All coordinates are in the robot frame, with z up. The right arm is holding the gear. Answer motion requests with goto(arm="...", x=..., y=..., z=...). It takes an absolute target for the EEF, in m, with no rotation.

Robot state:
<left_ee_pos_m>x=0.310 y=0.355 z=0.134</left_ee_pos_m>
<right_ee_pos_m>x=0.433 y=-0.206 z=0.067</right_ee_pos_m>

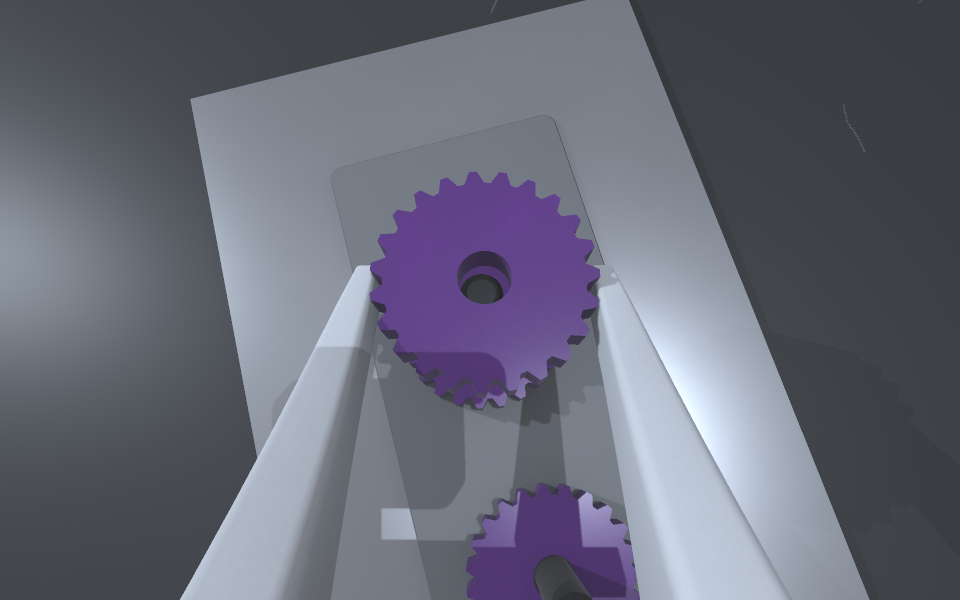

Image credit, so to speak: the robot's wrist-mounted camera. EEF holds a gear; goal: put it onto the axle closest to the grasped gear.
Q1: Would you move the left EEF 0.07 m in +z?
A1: goto(arm="left", x=0.310, y=0.355, z=0.204)
